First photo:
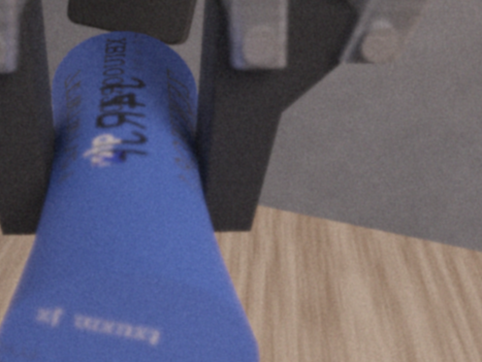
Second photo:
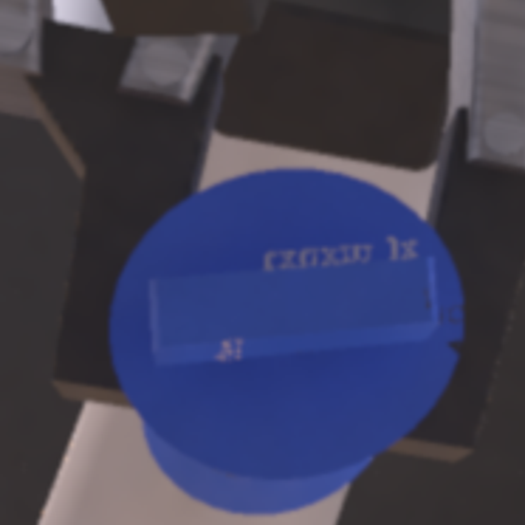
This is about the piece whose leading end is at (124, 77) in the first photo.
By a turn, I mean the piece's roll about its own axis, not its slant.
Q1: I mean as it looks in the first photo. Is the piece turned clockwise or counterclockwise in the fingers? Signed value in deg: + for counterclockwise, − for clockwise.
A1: -16

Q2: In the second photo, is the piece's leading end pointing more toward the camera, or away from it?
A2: Toward

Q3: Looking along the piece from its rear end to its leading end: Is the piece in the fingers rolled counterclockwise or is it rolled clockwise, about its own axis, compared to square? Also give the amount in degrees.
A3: 16° clockwise
